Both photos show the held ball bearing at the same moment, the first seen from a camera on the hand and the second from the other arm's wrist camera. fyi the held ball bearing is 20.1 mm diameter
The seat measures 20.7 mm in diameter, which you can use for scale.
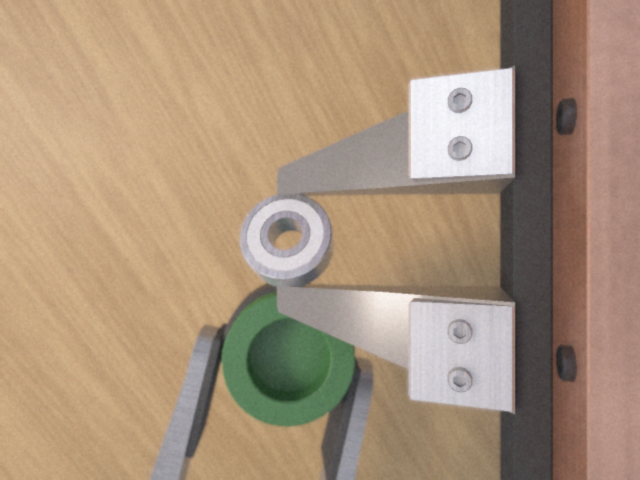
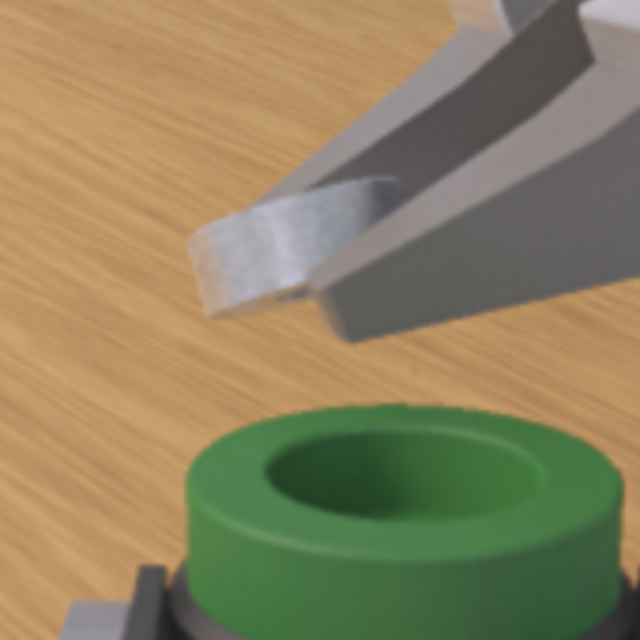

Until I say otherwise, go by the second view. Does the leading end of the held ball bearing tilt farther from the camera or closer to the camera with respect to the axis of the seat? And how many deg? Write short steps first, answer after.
If it were straight, the held ball bearing would be seen about 76° from end-on
It's seen about 95° from end-on
Its back end leans 95 - 76 = 19° farther from the camera, so its leading end points closer to the camera
Answer: closer, 19°
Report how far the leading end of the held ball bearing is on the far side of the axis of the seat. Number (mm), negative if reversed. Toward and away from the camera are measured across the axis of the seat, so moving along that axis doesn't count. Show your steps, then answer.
The second view: leading end at [315, 289], seat at [403, 469]
The first view: leading end at [290, 246], seat at [289, 360]
Let g be the gap along the axis, d the offset away from the second view's camera, and s the offset to the right in the second view
s ≈ -7.4 mm
In the second view it looks 16.0 mm out along the axis: 0.94 g + 0.34 d + 0.01 s = 16.0
In the first view it looks -25.3 mm out along the axis: 0.28 g - 0.91 d + 0.31 s = -25.3
Solving: g = 7.2 mm, d = 27.5 mm
Answer: 27.5
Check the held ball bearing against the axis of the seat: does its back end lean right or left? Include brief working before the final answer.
Leading end at [315, 289]
10 mm back along its center line: [285, 183]
If it were straight, that would be at [315, 179]
The difference has a component of 31.0 px left
At about 11.21 px/mm, that's 31.0 / 11.21 = 2.8 mm
Its back end leans asin(2.8 / 10) = 16° that way, so its leading end points right
Answer: left
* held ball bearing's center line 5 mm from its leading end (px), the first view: [286, 237]
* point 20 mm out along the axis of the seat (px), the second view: [408, 210]
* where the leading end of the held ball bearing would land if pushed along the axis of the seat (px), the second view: [315, 364]
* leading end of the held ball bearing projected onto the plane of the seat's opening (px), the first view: [290, 245]
